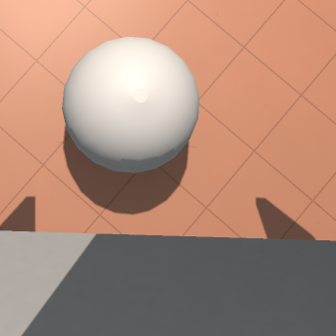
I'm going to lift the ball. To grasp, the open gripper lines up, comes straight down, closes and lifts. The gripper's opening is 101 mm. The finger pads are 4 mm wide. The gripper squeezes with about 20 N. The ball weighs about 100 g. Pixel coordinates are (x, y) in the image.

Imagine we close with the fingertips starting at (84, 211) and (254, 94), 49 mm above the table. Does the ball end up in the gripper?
No
